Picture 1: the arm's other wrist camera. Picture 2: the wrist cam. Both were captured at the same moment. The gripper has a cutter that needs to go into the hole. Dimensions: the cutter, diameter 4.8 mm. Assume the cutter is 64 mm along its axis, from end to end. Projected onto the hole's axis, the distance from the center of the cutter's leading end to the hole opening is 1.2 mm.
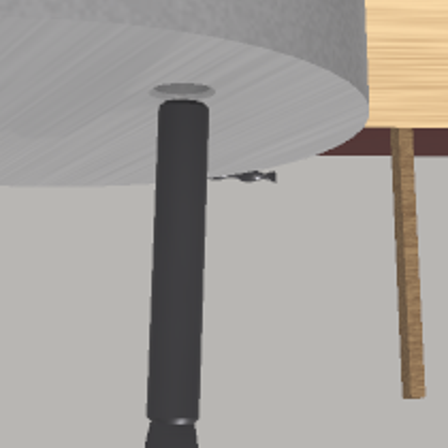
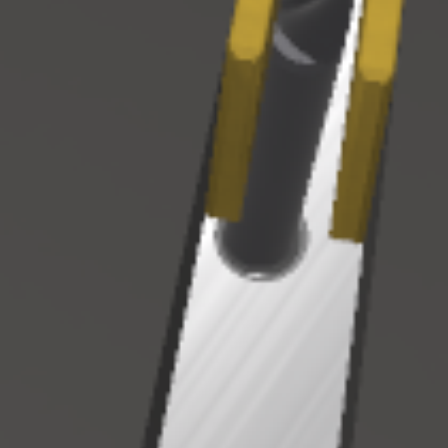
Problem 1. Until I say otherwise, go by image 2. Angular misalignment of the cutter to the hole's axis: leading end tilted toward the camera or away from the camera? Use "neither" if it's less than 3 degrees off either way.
toward

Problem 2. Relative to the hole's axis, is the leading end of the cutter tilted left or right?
left

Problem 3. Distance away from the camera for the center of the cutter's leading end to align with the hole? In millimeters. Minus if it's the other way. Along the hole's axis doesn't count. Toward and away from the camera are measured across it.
0.5
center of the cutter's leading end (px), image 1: [184, 103]
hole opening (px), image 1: [182, 92]
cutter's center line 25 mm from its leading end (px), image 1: [174, 377]
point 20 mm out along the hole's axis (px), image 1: [182, 307]
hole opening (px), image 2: [261, 235]
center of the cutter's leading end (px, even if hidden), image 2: [258, 236]
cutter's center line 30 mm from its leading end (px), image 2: [307, 24]
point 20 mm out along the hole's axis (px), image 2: [275, 125]
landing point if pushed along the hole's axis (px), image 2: [257, 242]
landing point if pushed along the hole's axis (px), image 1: [184, 90]

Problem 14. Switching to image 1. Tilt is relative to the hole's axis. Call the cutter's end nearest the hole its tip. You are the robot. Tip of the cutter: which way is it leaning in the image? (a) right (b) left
a

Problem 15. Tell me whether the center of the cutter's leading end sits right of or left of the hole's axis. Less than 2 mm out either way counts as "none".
none
